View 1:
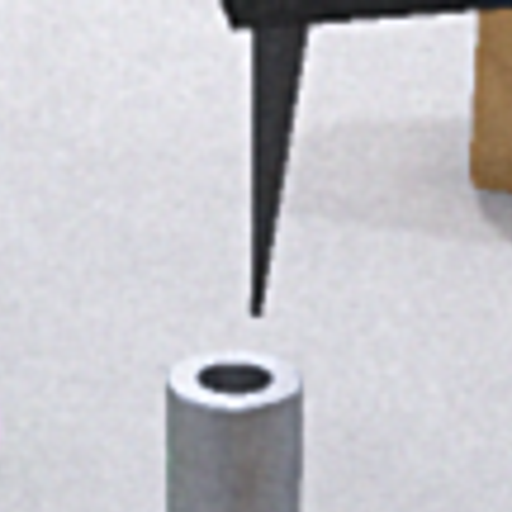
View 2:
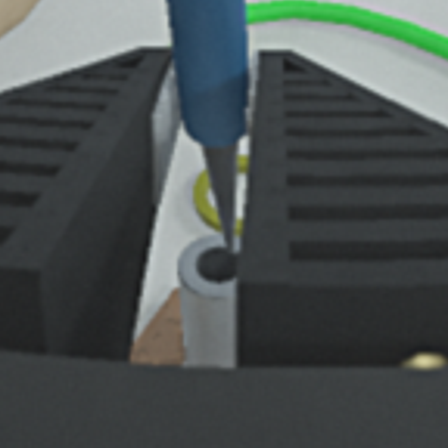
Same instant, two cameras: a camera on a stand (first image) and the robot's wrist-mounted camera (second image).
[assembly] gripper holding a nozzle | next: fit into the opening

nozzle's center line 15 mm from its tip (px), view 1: [267, 180]
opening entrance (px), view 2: [219, 264]
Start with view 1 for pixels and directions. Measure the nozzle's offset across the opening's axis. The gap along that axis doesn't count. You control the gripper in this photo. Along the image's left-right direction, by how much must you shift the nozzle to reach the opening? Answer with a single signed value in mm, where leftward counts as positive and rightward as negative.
+2 mm
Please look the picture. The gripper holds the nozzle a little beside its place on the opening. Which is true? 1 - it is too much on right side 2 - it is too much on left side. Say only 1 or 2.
1
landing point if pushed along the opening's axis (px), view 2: [231, 272]
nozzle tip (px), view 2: [230, 250]
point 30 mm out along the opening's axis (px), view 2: [214, 153]
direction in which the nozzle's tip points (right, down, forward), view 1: [-0.09, 0.76, 0.65]
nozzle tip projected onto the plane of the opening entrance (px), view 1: [255, 372]
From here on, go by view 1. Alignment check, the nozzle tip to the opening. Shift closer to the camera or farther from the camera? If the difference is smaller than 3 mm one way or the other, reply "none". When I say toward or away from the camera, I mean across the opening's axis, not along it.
none
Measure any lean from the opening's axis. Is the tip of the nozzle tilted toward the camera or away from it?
away
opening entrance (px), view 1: [234, 378]
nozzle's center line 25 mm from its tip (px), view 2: [221, 165]
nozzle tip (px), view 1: [256, 315]
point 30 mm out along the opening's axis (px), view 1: [236, 97]
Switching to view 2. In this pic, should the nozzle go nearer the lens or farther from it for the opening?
Farther
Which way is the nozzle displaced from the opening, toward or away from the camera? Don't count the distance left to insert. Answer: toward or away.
toward
